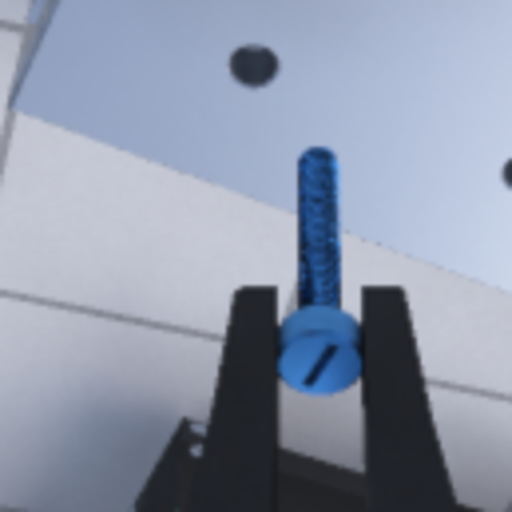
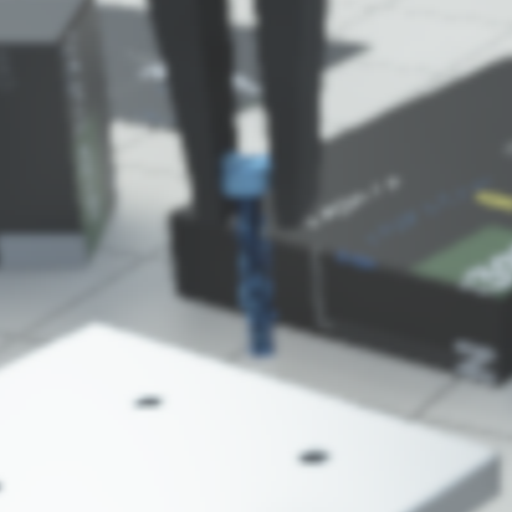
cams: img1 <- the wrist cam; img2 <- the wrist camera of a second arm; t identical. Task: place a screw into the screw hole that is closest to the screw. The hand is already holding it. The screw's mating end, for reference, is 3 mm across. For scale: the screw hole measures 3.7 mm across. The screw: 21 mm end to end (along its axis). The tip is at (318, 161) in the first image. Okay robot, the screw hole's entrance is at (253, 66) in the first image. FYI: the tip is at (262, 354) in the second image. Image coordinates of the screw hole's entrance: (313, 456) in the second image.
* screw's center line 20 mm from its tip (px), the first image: (320, 350)
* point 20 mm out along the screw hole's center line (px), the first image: (246, 229)
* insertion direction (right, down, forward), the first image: [0.00, -0.61, 0.80]
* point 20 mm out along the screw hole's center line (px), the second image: (300, 284)
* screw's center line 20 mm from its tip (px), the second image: (247, 174)
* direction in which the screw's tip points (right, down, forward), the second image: [0.02, 0.89, 0.46]
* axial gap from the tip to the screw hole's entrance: 11 mm
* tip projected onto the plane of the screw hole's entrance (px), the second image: (270, 451)
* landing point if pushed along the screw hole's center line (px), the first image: (316, 73)

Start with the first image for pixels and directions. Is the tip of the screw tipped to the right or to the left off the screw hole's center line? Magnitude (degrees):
0°

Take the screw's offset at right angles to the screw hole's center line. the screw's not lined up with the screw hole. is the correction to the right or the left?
to the left

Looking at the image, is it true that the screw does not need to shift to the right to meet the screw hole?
Yes

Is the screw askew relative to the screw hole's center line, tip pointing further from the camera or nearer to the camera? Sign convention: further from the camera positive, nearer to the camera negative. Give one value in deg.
0

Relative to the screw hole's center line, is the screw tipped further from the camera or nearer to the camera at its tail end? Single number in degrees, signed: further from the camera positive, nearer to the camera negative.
0

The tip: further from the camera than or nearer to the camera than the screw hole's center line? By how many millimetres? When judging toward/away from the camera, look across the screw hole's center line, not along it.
further, 1 mm

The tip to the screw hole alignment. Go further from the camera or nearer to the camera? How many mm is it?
nearer, 1 mm
